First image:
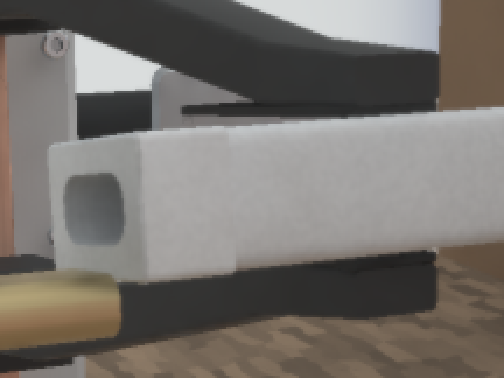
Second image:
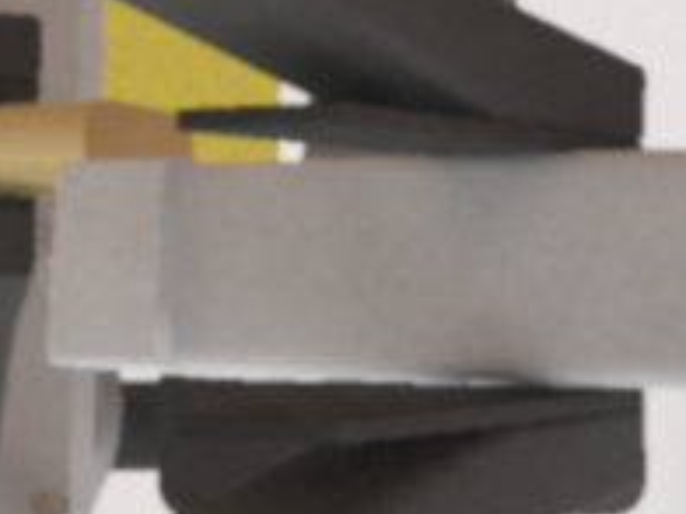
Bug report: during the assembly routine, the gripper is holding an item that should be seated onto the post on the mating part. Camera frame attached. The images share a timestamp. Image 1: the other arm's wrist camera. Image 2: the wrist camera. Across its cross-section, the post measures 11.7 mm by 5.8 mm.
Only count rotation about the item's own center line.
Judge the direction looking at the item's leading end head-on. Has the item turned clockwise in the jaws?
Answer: No
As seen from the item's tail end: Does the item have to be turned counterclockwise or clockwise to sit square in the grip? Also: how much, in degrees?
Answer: 5 degrees counterclockwise
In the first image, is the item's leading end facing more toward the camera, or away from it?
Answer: Toward
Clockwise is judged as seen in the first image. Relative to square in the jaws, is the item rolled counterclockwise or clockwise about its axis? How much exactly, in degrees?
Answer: 5 degrees counterclockwise
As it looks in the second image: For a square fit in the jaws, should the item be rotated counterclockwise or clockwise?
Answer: Counterclockwise
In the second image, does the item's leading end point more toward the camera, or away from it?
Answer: Away
